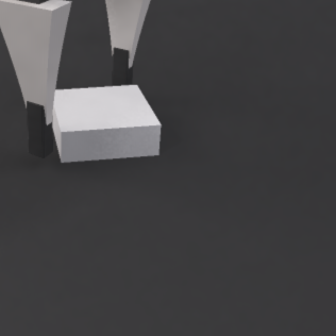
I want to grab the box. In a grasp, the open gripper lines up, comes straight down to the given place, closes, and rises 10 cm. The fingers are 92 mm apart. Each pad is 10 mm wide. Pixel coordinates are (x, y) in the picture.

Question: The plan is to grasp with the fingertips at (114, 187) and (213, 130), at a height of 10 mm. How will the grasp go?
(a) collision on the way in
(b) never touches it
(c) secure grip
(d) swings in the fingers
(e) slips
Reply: b
